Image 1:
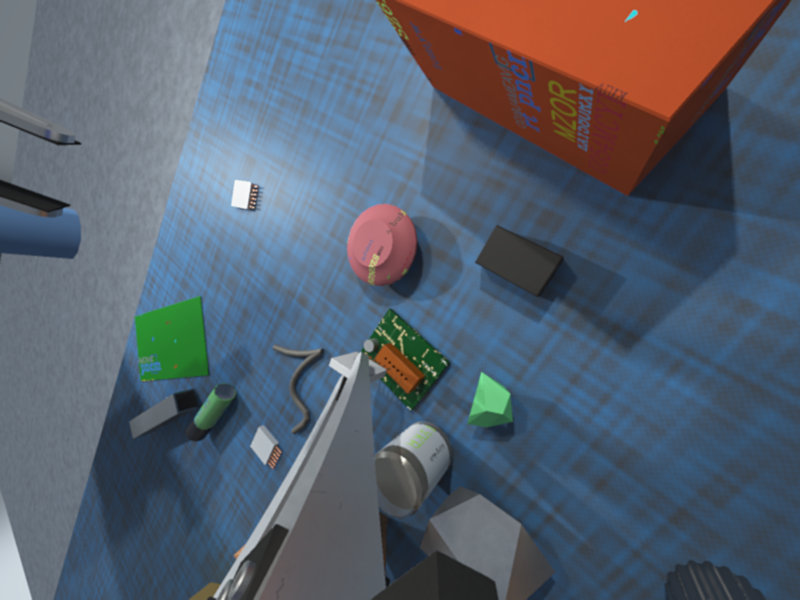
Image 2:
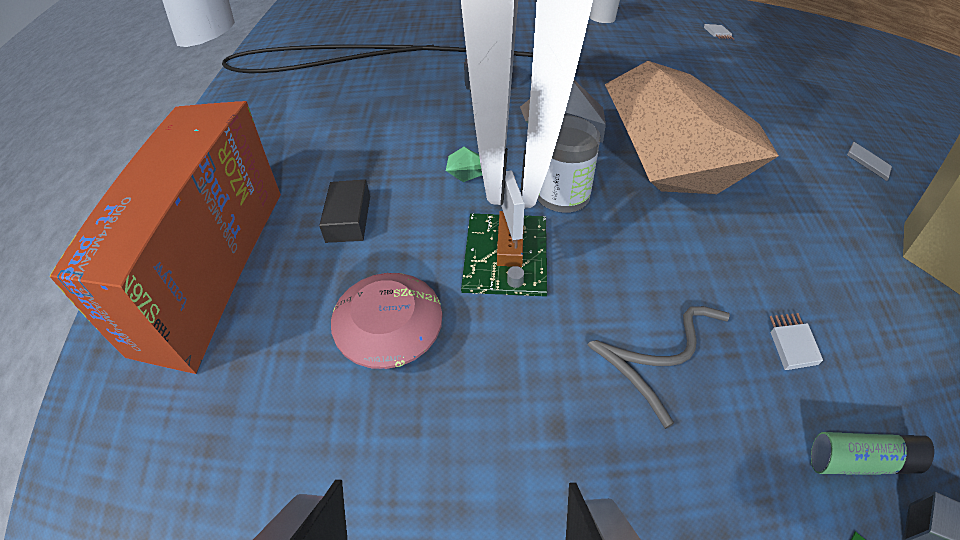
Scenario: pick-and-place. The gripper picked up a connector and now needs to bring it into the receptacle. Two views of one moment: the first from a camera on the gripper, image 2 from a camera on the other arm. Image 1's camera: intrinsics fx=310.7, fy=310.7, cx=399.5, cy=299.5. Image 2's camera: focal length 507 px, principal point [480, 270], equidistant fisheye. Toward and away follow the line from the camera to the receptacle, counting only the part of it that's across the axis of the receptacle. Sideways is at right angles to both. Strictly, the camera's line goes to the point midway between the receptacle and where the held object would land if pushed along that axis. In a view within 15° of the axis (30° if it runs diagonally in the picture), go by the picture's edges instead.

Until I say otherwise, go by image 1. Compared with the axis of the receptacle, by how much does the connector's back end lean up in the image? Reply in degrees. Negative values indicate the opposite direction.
0

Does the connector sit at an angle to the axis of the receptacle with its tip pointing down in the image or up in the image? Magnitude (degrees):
0°

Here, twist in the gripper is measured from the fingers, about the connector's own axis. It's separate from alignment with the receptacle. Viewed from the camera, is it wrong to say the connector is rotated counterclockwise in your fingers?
No

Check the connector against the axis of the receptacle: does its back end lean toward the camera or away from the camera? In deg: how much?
0°

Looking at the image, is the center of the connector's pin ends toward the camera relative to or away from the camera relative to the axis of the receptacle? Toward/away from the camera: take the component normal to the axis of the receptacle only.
Away

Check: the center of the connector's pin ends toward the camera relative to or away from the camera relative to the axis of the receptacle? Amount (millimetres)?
4.7 mm away

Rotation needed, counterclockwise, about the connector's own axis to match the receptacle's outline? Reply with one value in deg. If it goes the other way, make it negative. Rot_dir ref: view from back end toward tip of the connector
-15

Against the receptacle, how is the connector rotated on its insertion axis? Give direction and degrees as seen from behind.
Anticlockwise 15°
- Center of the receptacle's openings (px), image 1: [395, 369]
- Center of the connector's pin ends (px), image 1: [377, 361]
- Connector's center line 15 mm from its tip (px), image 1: [362, 366]
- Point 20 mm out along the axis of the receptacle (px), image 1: [377, 376]
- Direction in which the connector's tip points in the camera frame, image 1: [0.48, -0.01, 0.88]
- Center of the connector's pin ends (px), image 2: [511, 234]
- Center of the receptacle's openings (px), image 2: [510, 232]
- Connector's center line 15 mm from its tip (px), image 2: [512, 211]
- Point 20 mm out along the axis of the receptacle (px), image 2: [511, 202]
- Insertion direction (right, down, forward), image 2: [0.02, 0.63, 0.78]
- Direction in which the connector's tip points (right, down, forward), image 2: [0.02, 0.63, 0.78]
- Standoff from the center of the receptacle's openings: 8.2 mm
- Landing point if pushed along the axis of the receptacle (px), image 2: [510, 245]
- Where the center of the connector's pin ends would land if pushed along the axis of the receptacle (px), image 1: [385, 359]
